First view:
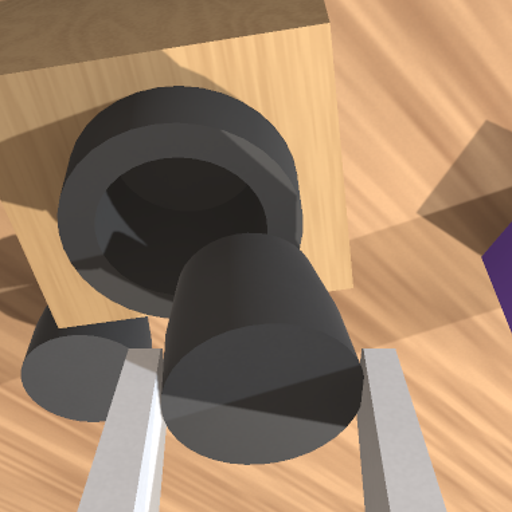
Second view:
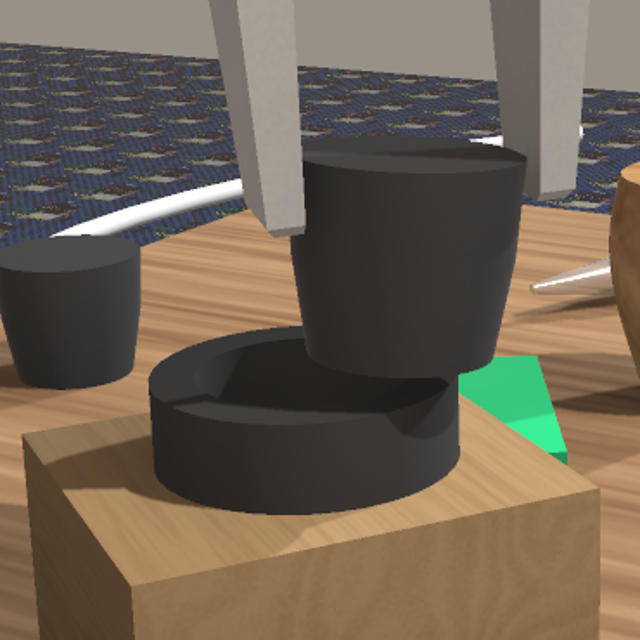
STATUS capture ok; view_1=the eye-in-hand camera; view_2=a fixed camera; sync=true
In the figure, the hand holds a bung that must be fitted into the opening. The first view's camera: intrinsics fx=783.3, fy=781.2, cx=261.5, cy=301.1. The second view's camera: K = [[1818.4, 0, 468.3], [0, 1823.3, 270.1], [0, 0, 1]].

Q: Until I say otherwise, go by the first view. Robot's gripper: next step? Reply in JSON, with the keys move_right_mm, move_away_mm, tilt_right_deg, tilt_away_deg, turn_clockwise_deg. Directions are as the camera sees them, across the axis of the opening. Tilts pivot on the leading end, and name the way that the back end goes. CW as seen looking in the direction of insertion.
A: {"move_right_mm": -11.3, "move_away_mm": -9.6, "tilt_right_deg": -4, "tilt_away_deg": 2, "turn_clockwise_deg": 0}
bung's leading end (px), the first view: (246, 289)
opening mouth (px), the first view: (181, 231)
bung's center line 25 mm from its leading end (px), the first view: (262, 392)
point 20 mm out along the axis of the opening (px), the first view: (177, 310)
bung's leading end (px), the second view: (400, 352)
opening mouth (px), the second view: (304, 370)
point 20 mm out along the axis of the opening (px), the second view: (297, 228)
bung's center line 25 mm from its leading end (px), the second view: (406, 165)
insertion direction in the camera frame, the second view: [0.02, 0.96, 0.27]
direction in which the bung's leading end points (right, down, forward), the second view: [-0.04, 0.98, 0.21]
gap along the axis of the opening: 4.4 mm
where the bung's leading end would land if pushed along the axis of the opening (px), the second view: (401, 384)
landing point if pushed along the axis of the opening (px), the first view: (245, 273)
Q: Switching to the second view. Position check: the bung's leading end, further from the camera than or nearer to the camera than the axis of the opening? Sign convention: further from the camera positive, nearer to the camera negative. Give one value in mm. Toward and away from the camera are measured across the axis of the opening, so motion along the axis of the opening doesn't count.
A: -7.2
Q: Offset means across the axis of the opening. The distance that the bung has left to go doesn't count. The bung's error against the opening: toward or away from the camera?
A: Toward
